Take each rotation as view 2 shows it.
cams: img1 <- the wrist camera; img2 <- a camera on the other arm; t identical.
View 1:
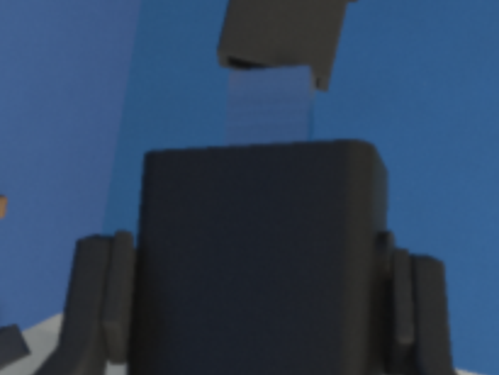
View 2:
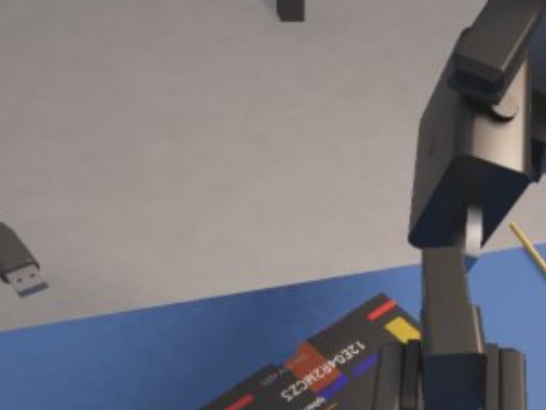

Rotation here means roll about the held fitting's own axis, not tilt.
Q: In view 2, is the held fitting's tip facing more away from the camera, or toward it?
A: Toward

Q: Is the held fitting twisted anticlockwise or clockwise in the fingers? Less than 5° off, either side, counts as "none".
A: Clockwise
